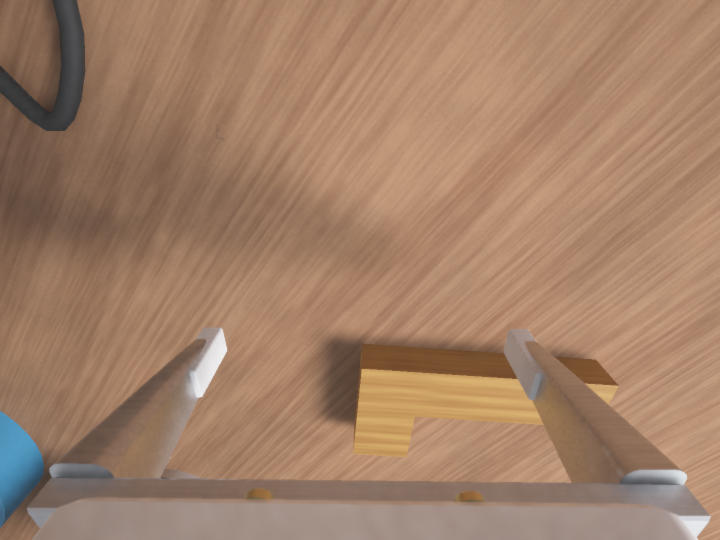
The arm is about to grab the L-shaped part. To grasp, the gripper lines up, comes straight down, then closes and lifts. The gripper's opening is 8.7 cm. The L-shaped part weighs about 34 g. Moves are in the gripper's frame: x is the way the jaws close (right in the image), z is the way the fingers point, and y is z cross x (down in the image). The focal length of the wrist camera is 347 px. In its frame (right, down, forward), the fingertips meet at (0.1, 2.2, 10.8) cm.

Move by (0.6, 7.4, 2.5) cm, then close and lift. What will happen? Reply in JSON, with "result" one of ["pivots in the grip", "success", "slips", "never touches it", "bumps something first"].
{"result": "success"}

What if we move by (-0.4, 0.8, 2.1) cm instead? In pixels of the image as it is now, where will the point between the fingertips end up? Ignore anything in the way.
(353, 321)

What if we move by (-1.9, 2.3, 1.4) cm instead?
(314, 363)

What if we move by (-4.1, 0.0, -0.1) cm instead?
(231, 342)

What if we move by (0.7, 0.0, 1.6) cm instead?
(383, 310)

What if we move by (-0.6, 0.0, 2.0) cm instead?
(347, 305)

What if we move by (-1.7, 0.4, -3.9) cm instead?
(287, 467)

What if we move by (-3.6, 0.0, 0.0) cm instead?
(248, 339)
